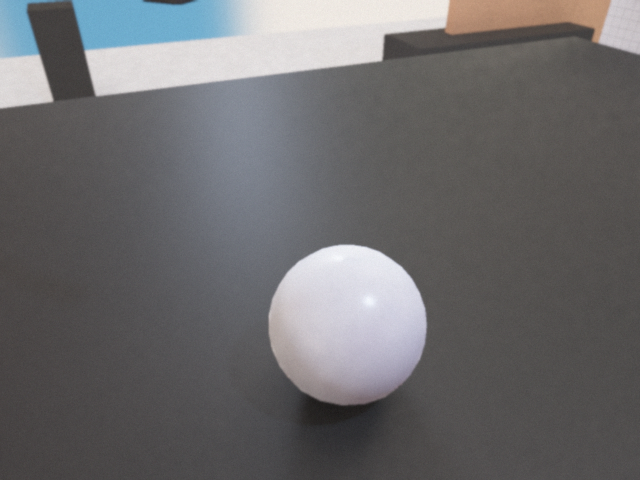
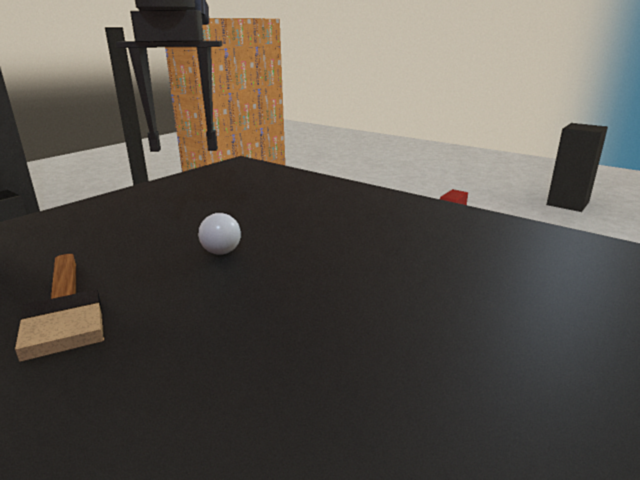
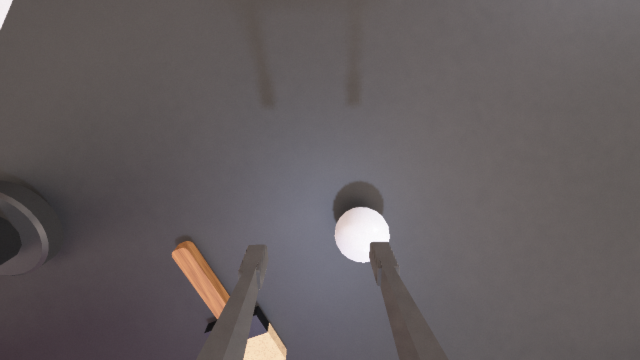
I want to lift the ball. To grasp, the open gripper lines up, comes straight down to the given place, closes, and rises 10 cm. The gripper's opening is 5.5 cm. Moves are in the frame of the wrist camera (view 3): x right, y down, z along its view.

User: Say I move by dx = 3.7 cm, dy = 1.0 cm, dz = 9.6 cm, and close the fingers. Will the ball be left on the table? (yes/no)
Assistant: no
